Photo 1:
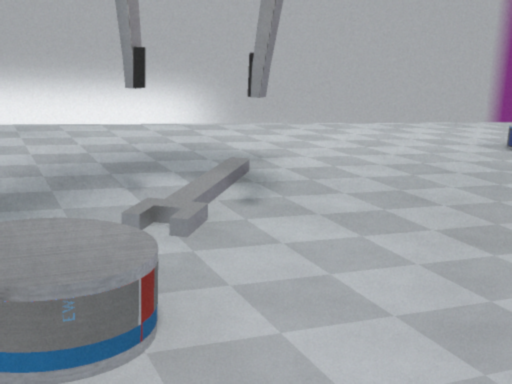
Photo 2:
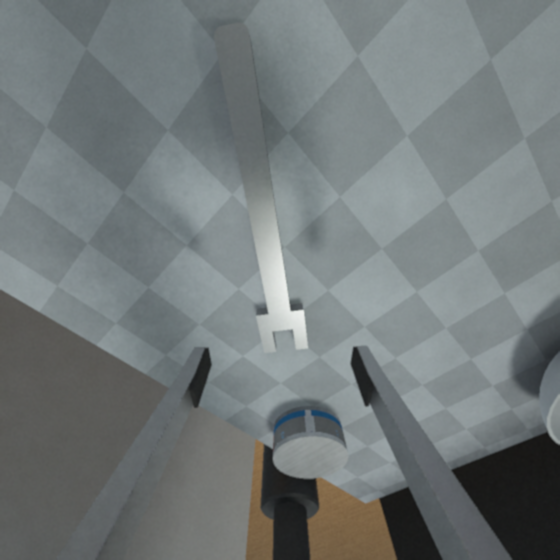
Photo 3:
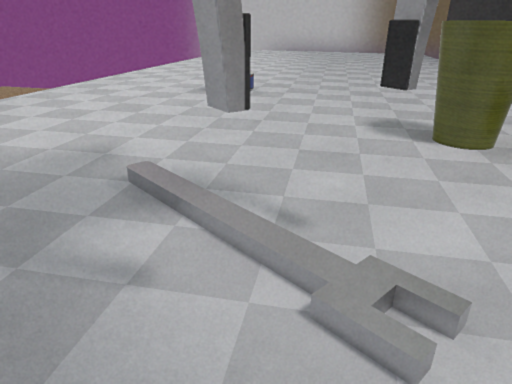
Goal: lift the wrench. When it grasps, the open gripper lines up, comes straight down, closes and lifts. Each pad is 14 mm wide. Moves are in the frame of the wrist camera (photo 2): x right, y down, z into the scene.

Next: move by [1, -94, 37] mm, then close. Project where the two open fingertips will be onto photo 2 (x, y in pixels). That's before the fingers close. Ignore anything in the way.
[226, 211] and [337, 210]

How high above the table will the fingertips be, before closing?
6 mm

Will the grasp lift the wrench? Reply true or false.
true
